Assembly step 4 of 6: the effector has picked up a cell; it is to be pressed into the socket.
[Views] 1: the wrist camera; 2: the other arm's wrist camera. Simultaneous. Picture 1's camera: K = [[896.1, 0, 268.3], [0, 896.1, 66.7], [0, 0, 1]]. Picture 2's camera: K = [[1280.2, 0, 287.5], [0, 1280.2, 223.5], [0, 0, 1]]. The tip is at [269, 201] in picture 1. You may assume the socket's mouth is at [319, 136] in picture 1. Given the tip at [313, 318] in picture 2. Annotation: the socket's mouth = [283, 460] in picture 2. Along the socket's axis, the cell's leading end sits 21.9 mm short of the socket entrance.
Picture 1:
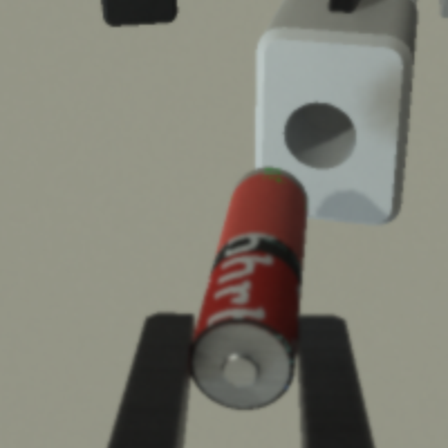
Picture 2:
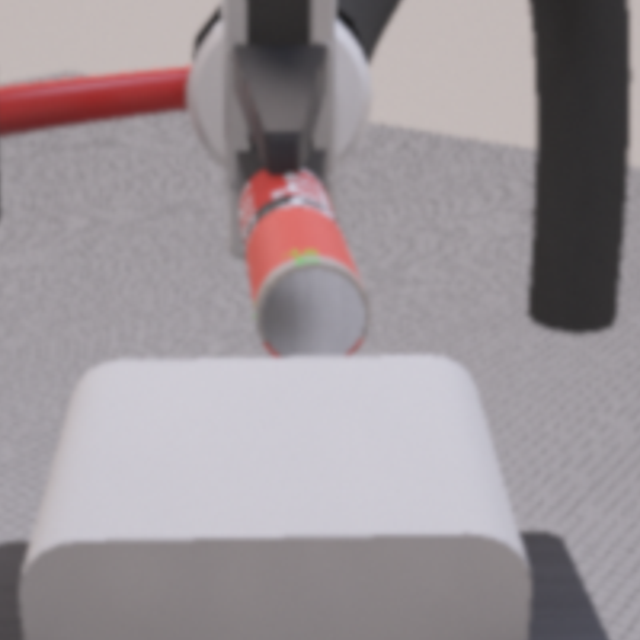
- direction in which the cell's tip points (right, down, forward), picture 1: [0.08, -0.29, 0.95]
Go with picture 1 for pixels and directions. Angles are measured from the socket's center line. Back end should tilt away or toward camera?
away
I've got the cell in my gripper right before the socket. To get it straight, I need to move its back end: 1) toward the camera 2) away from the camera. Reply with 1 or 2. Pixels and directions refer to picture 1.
2
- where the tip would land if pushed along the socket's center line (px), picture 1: [289, 150]
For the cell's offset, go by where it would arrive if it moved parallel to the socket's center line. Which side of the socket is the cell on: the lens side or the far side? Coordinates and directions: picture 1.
the far side
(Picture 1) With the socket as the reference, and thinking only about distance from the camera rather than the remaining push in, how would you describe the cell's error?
Further from the camera than the target
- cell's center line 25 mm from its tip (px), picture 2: [296, 255]
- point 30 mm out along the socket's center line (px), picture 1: [297, 208]
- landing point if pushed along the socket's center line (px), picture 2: [319, 410]
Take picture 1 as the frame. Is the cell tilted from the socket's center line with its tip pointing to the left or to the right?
left
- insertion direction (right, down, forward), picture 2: [0.01, 0.39, -0.92]
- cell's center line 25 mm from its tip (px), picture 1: [257, 270]
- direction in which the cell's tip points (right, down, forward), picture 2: [0.08, 0.28, -0.96]
